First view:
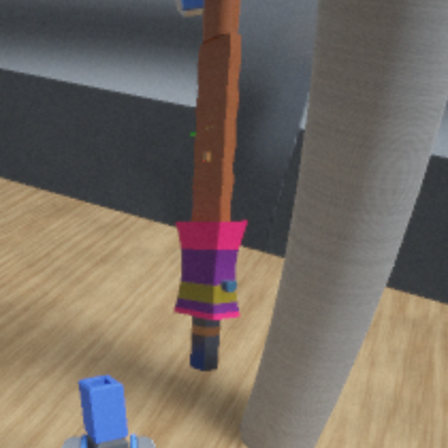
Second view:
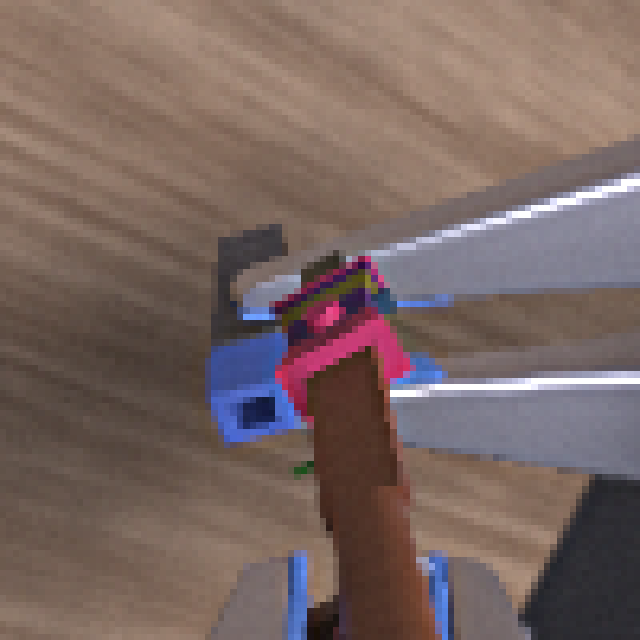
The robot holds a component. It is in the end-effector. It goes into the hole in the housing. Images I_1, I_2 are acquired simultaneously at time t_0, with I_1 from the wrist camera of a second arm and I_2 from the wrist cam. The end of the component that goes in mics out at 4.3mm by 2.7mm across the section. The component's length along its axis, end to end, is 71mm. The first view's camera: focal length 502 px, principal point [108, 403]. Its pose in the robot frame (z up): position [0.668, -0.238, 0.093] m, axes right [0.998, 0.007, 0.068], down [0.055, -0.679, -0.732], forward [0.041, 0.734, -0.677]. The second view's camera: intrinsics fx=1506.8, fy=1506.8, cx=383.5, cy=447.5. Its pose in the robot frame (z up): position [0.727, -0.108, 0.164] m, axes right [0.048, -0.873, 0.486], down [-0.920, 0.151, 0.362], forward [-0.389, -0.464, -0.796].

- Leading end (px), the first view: [202, 368]
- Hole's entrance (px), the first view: [99, 381]
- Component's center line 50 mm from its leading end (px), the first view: [221, 11]
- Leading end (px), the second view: [326, 269]
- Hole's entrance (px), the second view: [253, 414]
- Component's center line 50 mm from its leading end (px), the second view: [373, 540]
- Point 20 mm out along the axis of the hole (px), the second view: [251, 530]
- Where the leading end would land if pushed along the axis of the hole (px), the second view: [325, 259]
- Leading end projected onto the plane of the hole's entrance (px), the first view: [203, 380]
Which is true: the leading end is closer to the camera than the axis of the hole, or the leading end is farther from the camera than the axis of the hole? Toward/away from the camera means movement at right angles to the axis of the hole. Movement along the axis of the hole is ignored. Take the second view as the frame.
Closer
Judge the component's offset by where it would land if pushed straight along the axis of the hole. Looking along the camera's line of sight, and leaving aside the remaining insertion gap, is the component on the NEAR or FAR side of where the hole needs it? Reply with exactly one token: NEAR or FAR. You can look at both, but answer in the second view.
NEAR
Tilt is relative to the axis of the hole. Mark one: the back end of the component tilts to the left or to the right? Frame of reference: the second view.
right
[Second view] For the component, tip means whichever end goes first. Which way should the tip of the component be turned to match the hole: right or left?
Right
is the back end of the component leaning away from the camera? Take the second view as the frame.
no
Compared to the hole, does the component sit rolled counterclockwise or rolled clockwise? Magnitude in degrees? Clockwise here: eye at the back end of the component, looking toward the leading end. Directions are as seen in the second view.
Unclear from this view: probably between 5° counterclockwise and 40° counterclockwise. A closer look or another angle would help.
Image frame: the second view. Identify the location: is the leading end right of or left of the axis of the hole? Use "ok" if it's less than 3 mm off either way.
Right
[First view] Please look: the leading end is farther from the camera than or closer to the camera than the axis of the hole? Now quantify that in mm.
Closer, 5 mm
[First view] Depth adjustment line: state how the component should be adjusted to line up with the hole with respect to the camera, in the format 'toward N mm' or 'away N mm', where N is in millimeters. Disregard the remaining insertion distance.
away 5 mm
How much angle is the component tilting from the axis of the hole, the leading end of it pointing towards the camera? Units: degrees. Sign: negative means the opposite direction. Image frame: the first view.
-1
